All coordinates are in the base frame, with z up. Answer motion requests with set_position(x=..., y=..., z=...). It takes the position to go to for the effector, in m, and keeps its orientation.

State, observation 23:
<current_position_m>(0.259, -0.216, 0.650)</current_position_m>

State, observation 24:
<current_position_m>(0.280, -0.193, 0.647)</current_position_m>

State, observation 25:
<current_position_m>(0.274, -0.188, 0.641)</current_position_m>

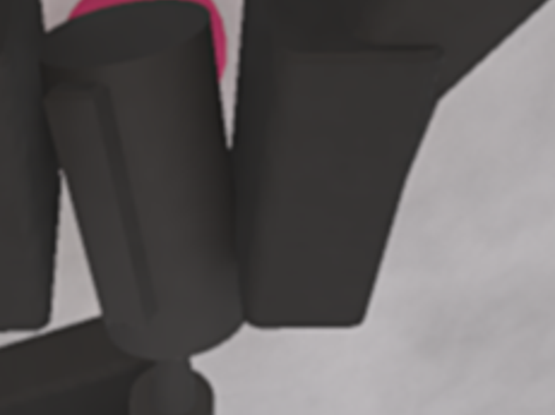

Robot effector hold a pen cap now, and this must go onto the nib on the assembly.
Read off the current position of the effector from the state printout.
(0.274, -0.188, 0.641)
